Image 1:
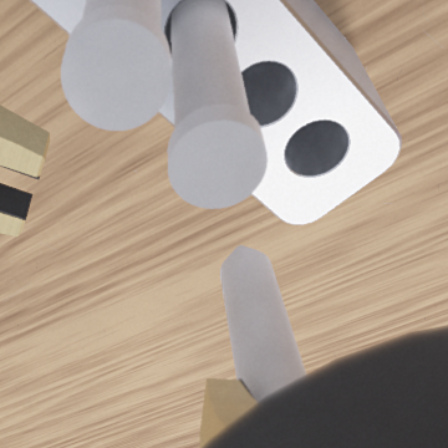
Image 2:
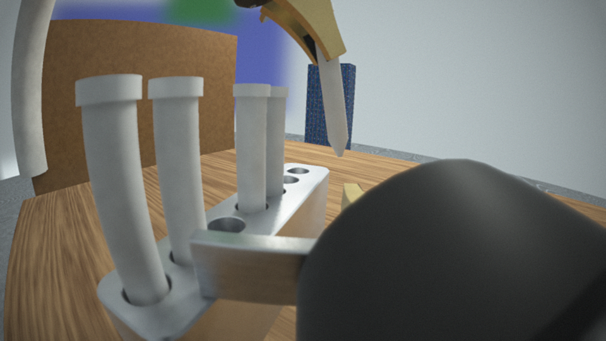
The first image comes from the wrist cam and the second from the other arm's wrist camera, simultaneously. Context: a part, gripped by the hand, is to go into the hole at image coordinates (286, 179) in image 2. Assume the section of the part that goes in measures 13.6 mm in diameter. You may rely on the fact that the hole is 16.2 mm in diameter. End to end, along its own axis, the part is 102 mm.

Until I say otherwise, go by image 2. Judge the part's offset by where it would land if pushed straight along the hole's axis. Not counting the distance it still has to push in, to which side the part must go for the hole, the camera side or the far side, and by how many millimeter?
To the camera side, 15.4 mm.
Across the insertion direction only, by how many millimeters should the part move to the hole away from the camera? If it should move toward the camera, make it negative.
-15.4 mm
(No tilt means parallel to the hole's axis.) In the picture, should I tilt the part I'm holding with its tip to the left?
Yes
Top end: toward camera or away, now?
toward
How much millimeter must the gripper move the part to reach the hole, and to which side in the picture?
34.4 mm to the left
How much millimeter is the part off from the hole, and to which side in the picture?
34.4 mm to the right
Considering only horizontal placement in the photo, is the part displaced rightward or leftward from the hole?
It's displaced rightward.
